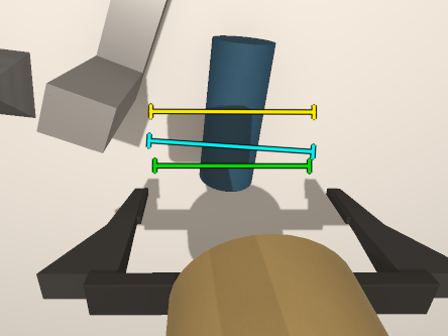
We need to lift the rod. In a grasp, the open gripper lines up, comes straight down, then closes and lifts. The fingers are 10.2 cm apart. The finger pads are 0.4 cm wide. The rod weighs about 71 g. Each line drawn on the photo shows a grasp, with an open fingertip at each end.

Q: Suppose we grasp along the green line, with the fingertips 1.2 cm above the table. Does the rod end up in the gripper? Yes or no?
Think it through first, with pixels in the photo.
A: Open fingertips: (154, 165) and (309, 166)
Way in: clear.
The fingers overlap it by 2.2 cm from their tips.
Width at the pads: 3.3 cm
Once gripped, the pads press on it head-on.
Weight: about 71 g
Center of mass: (233, 114), 3.8 cm horizontally from the middle of where it's gripped
The pads can hold that.
Answer: Yes
